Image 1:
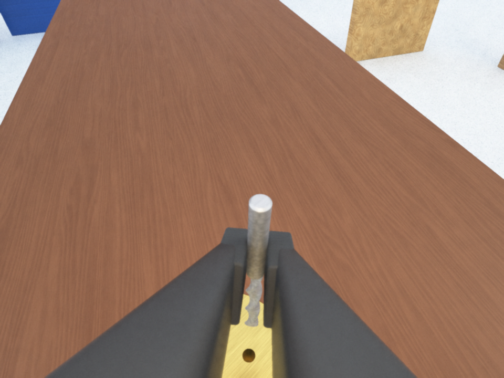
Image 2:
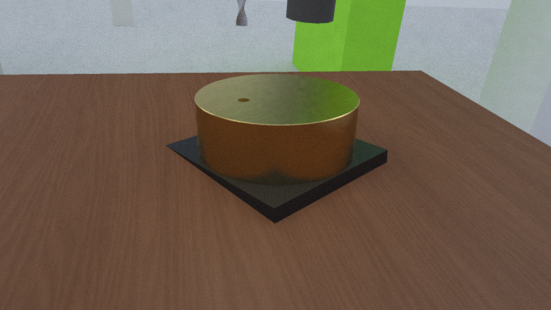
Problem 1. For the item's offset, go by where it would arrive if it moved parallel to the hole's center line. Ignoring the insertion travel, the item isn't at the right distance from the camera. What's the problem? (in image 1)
It's too far from the camera.
